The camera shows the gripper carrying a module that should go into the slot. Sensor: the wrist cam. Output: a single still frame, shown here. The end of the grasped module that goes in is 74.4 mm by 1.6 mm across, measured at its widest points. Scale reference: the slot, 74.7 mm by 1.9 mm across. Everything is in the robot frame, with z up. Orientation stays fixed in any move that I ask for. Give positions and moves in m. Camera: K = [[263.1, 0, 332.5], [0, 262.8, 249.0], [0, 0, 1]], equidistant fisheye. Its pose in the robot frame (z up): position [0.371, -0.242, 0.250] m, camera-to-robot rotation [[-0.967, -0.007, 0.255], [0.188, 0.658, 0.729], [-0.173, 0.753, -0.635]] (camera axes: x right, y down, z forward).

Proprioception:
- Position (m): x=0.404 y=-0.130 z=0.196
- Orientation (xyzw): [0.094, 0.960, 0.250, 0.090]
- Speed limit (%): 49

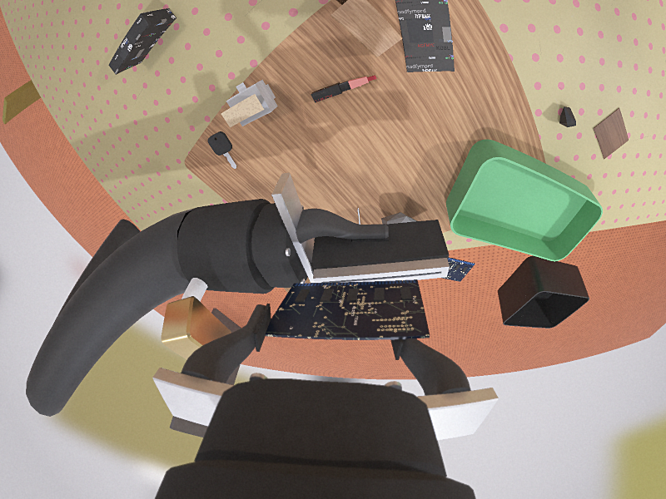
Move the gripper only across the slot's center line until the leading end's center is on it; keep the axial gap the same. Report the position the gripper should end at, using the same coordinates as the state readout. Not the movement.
x=0.388 y=-0.125 z=0.194
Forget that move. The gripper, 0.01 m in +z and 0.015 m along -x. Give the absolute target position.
x=0.389 y=-0.130 z=0.206
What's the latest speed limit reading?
49%
